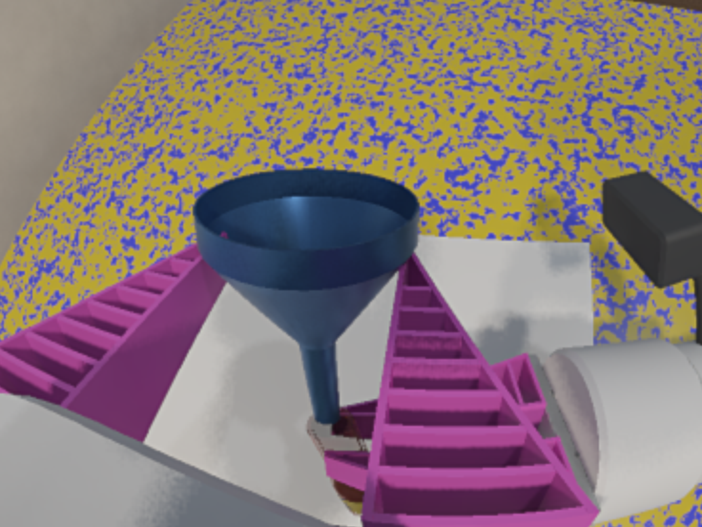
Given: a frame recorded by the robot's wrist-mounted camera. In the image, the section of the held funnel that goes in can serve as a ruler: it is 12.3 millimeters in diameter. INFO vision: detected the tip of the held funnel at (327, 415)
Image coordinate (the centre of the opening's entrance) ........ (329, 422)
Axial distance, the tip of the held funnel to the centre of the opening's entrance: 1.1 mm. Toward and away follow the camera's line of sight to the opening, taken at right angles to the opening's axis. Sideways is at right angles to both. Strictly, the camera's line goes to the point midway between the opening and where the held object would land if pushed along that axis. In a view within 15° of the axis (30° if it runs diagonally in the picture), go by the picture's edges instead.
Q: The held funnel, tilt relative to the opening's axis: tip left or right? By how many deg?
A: Left, 12 degrees
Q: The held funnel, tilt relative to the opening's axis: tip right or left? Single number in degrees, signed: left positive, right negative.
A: 12
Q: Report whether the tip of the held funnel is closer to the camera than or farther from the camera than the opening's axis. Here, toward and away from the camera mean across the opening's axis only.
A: Farther
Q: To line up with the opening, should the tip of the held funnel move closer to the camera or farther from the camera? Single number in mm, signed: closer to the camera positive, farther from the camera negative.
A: 3
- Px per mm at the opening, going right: 2.7
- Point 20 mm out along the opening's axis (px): (311, 386)
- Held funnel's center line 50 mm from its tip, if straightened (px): (280, 311)
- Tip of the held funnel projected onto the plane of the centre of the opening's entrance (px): (328, 417)
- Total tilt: 12 degrees
